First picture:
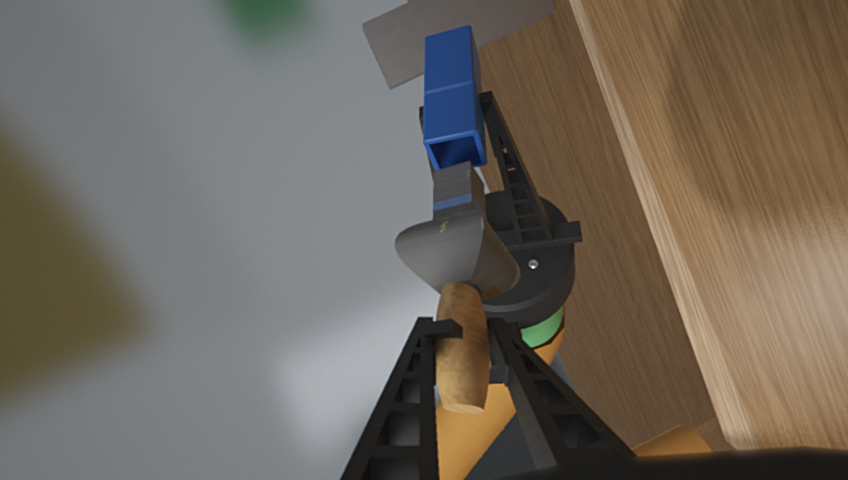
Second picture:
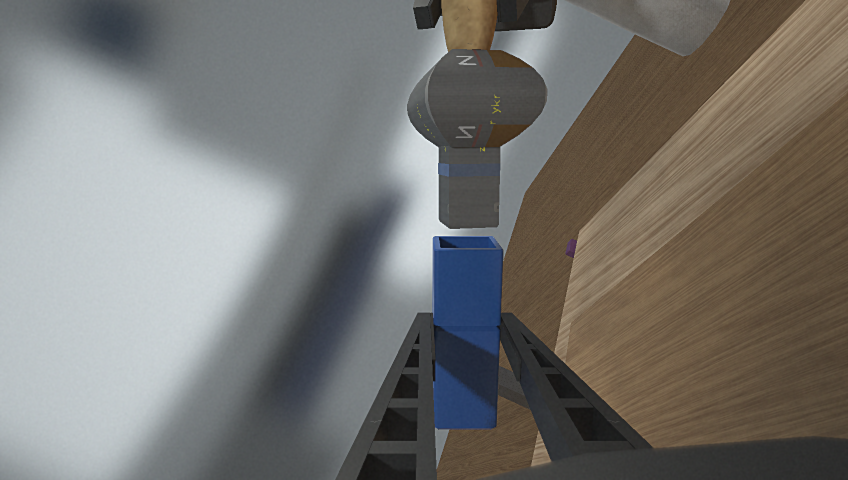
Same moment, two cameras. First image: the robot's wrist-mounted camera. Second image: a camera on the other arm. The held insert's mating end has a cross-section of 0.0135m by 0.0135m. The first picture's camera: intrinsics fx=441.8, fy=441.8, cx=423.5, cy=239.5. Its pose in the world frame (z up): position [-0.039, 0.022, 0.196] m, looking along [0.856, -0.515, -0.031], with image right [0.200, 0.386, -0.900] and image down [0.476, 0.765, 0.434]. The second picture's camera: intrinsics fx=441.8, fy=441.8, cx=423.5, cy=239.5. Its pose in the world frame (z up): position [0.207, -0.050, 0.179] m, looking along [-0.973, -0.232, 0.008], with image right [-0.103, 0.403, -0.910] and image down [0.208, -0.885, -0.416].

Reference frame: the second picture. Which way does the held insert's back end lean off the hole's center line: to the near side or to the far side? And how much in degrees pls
0.7° to the far side
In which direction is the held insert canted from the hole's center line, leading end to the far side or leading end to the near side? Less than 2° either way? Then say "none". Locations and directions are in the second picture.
none
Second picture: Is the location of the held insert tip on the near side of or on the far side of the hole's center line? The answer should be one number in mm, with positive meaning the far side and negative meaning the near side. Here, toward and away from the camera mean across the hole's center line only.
-4.8
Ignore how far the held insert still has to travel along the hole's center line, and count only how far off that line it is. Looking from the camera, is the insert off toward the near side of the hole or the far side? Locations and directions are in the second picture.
Near side
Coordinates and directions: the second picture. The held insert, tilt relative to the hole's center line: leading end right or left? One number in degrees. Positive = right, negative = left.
0.6
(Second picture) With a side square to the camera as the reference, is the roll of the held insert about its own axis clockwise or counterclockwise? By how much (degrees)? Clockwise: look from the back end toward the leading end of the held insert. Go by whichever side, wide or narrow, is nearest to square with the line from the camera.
15.2° counterclockwise
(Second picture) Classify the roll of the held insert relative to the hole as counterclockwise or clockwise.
Counterclockwise
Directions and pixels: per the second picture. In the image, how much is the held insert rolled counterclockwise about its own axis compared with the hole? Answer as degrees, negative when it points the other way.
9.6
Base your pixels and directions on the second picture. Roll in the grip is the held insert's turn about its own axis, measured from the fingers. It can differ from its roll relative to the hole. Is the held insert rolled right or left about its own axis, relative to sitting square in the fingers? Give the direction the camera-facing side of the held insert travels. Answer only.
Right
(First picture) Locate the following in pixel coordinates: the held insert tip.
[459, 176]
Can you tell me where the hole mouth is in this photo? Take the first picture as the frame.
[456, 154]
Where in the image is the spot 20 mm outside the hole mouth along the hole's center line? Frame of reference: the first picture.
[457, 202]
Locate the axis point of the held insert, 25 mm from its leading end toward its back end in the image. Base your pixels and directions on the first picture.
[460, 238]
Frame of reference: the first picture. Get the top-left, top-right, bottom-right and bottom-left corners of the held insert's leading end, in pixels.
[434, 171], [469, 160], [482, 181], [450, 190]
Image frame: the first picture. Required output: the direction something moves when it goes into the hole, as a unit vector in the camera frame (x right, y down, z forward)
[0.01, -0.87, 0.48]
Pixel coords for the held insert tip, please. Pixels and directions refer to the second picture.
[467, 224]
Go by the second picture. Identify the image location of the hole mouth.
[466, 242]
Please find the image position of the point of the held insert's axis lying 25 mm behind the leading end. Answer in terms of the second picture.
[468, 131]
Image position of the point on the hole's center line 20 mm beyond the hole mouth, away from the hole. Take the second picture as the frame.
[467, 172]
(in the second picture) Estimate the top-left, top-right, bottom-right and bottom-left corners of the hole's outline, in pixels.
[438, 236], [488, 236], [496, 248], [440, 248]
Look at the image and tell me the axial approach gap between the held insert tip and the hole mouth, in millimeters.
6.1
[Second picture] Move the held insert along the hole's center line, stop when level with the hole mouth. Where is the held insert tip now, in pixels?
[466, 245]
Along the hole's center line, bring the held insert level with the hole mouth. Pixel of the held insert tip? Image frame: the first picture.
[458, 162]
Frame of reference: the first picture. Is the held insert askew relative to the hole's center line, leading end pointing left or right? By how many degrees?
0.7° right
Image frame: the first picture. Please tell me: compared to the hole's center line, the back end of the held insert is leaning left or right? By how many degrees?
0.7° left
